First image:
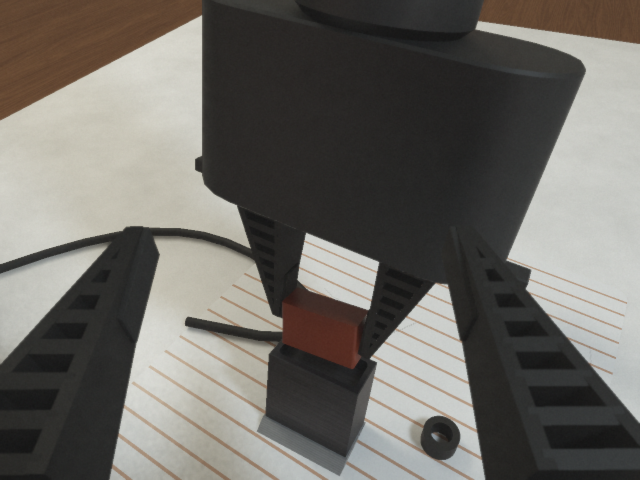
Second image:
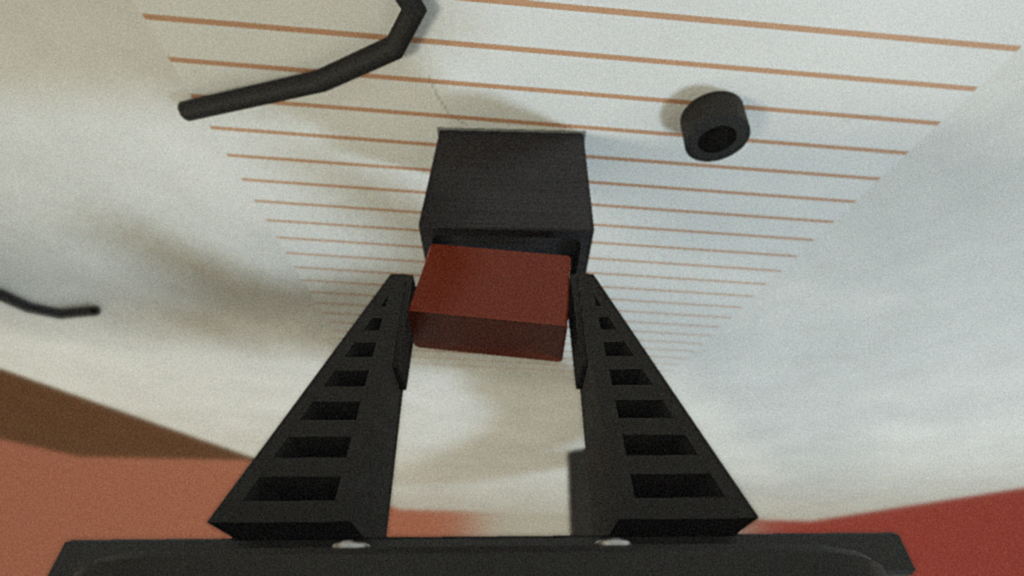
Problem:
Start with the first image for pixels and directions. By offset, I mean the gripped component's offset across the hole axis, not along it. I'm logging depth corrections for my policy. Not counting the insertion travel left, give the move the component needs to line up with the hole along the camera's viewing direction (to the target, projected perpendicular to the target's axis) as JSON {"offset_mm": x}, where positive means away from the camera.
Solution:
{"offset_mm": -1.7}

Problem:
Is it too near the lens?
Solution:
No

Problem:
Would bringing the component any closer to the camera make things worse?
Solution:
No

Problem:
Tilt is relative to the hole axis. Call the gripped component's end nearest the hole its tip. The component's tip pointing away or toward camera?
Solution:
toward

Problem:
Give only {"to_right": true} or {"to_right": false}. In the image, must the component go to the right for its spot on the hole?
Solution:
{"to_right": true}

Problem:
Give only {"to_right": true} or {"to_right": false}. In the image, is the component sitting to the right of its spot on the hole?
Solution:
{"to_right": false}

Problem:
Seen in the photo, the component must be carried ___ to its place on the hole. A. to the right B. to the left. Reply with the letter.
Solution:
A

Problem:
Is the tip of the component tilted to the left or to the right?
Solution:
The tip is tilted to the right.

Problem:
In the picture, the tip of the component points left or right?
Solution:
right

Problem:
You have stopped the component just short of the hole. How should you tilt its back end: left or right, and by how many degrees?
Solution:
Right, 4°
